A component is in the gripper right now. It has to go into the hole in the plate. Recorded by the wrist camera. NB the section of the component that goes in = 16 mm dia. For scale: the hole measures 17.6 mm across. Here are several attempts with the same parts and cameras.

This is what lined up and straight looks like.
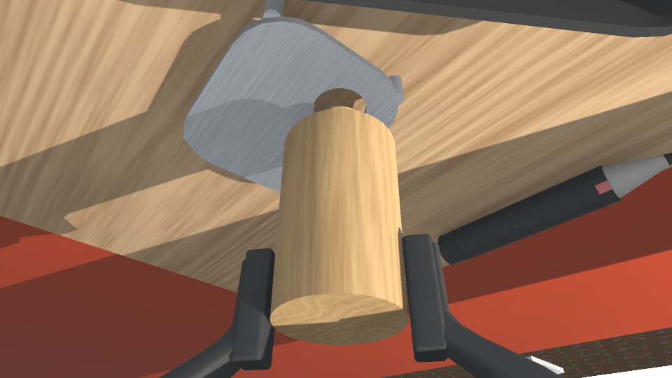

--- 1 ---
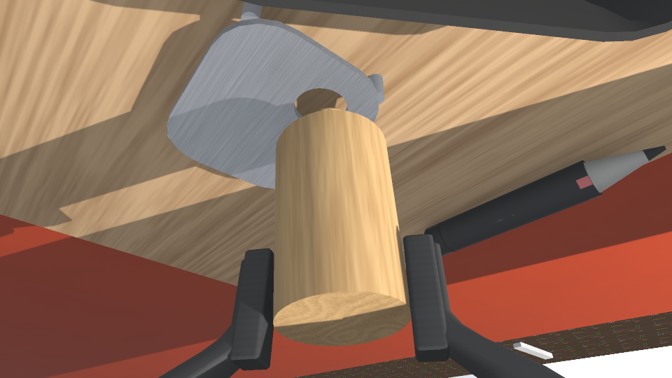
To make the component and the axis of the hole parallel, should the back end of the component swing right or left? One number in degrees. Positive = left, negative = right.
+3.1
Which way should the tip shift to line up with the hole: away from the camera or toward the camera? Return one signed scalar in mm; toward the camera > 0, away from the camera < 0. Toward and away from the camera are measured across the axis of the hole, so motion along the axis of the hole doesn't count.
0
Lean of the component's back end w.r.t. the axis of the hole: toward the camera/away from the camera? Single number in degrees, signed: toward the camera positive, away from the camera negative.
+3.0
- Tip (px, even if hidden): (329, 125)

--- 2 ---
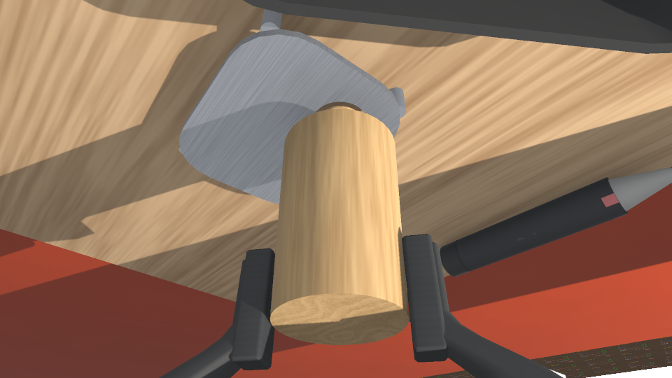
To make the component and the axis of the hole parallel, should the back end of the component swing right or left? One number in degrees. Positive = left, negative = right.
0.0
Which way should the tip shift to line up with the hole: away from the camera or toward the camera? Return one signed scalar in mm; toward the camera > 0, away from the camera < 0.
0
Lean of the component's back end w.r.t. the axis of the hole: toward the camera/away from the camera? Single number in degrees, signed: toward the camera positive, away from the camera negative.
0.0
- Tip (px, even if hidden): (339, 123)

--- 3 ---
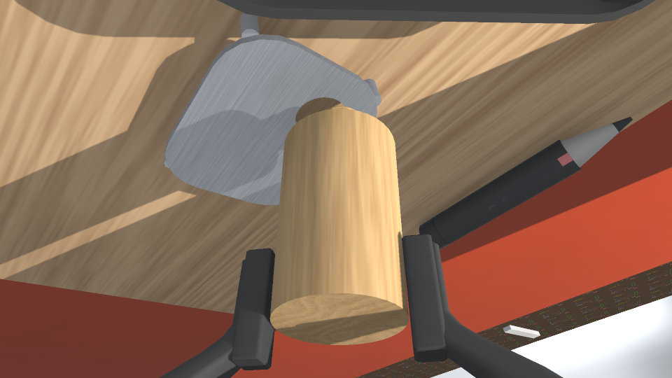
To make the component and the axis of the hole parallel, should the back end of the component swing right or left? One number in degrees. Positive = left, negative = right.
-9.9
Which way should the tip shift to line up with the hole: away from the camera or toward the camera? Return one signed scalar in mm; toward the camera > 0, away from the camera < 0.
-3
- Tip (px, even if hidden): (339, 123)

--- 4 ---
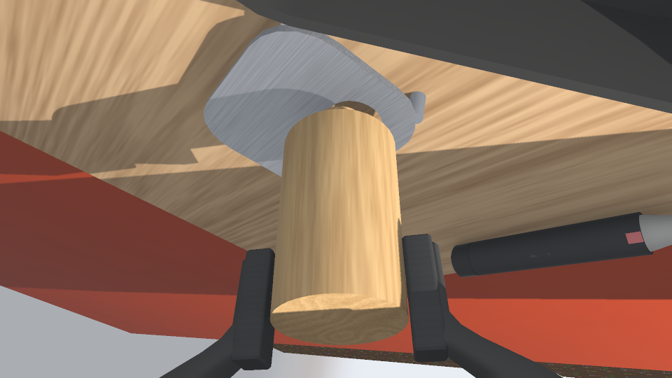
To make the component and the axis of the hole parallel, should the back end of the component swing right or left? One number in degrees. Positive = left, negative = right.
+10.6
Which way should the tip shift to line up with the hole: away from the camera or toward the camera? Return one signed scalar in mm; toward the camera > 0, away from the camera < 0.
+1
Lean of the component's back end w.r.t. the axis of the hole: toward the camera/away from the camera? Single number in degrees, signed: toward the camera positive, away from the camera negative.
+8.2
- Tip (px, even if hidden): (339, 123)

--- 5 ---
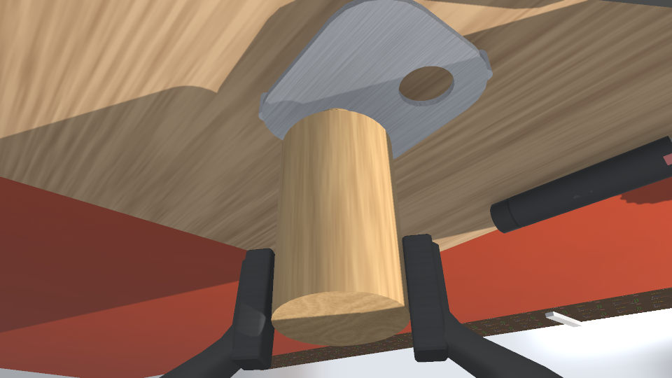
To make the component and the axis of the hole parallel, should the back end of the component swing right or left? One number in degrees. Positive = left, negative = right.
+1.3
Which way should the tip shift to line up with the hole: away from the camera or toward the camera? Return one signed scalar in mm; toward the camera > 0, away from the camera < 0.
+2
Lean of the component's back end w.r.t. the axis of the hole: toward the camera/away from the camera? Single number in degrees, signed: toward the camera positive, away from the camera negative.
+7.0
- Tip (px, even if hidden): (336, 126)
